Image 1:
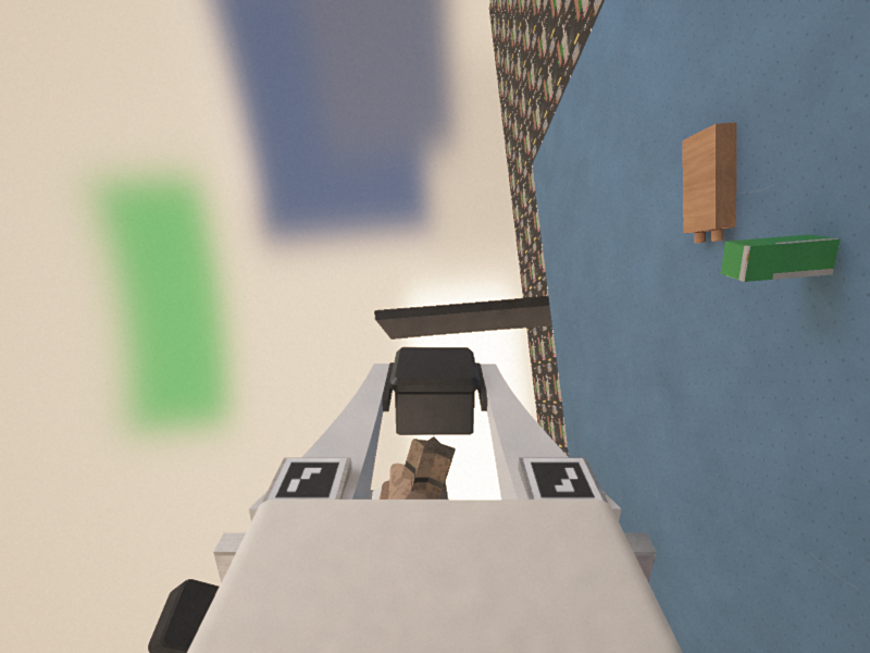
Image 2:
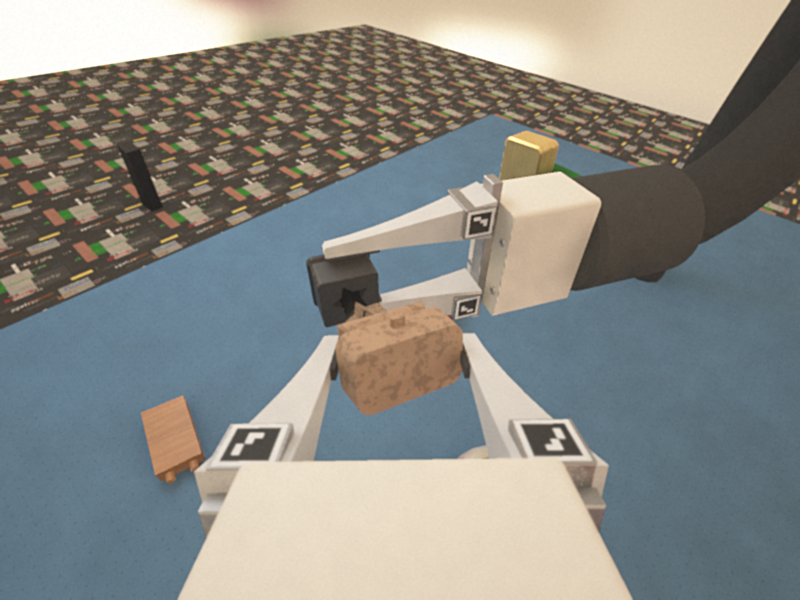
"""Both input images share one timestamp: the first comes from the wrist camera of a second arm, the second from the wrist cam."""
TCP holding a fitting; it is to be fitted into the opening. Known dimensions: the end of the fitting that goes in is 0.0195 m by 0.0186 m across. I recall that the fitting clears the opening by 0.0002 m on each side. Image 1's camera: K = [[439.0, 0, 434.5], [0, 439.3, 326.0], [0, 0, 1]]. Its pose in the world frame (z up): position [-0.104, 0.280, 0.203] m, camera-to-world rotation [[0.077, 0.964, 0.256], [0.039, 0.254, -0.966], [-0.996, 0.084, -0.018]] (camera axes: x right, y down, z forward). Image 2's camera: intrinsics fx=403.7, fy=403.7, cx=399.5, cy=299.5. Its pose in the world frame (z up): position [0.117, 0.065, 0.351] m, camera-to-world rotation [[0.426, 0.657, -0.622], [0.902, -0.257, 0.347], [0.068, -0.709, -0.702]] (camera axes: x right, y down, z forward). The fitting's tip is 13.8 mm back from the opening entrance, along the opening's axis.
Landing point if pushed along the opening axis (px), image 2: (355, 299)
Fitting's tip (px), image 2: (363, 317)
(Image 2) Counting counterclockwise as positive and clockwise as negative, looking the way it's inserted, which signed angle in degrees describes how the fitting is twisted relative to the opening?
-3.0°
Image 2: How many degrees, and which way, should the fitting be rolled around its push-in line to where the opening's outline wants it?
3.0° counterclockwise.
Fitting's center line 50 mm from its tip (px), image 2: (410, 368)
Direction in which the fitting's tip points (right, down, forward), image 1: [0.27, -0.94, -0.21]
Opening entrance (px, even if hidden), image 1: (434, 414)
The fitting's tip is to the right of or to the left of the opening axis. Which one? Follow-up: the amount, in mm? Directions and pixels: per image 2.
Right, 2 mm
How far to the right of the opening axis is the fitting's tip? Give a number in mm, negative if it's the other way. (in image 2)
2
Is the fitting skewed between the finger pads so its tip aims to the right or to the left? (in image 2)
Left
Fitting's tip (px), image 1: (435, 446)
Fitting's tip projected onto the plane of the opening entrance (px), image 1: (435, 417)
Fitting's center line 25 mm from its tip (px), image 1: (419, 498)
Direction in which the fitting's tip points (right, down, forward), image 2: [-0.45, -0.37, 0.81]
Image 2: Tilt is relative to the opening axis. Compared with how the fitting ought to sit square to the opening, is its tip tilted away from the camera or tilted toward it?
Away from the camera
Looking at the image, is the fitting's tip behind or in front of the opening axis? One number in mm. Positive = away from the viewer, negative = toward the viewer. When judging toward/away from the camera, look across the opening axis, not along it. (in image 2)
1
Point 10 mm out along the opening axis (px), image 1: (434, 435)
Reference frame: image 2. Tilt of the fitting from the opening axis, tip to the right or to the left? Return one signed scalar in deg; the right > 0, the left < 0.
-10.2
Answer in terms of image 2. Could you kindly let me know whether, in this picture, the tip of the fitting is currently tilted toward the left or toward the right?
The tip is tilted toward the left.
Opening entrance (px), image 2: (350, 300)
